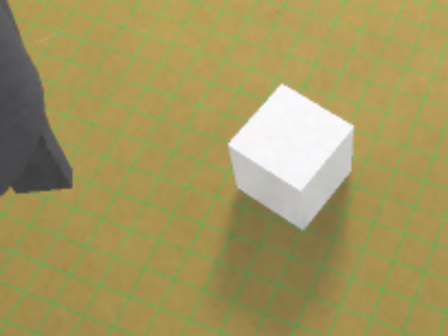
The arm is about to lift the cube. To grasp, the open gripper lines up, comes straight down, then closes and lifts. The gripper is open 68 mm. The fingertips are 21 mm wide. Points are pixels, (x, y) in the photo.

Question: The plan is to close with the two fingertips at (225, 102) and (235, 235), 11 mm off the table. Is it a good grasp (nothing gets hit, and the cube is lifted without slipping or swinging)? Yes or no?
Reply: No
